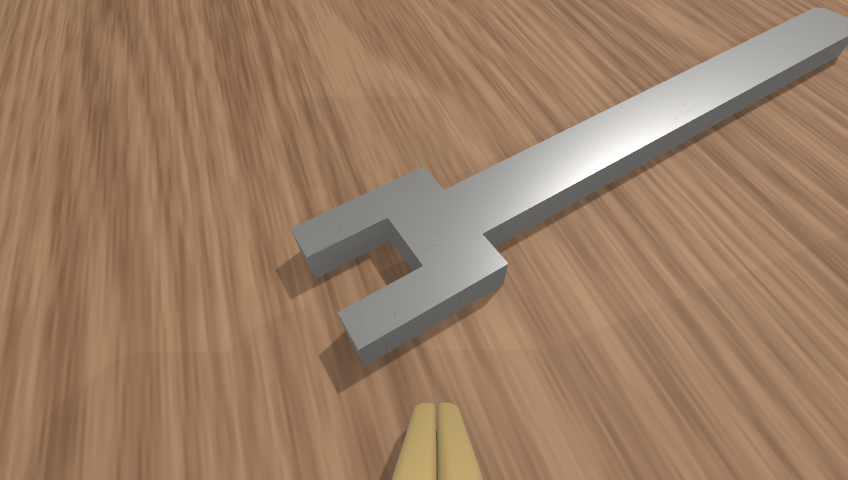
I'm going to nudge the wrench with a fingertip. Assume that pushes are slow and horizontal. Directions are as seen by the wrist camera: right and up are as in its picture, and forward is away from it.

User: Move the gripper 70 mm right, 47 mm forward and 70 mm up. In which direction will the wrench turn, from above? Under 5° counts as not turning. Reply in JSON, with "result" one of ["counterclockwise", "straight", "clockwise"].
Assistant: {"result": "straight"}

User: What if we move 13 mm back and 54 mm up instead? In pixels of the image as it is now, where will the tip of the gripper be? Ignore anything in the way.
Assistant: (438, 158)
